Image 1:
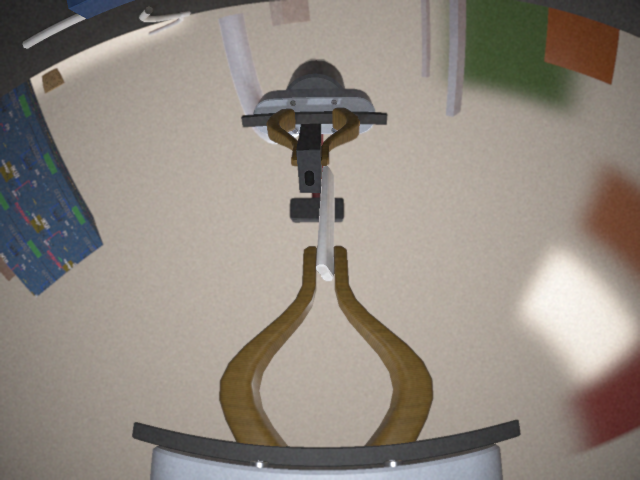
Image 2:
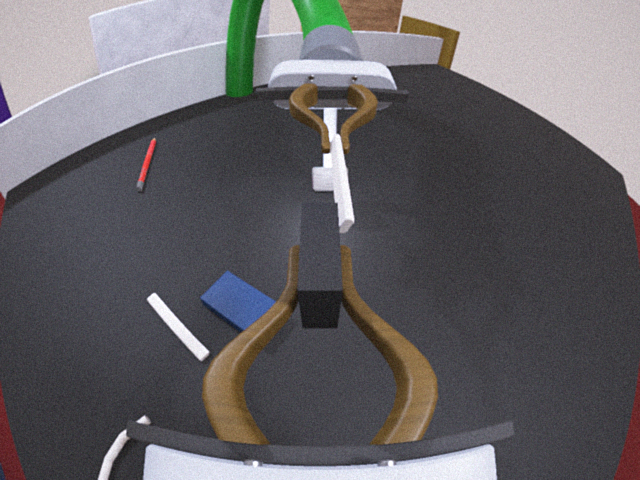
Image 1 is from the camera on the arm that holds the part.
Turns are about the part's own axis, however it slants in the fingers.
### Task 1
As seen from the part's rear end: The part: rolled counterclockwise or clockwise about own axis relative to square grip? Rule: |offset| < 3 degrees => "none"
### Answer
Counterclockwise
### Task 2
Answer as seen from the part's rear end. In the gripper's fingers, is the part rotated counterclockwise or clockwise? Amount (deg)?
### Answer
Counterclockwise, 27 degrees
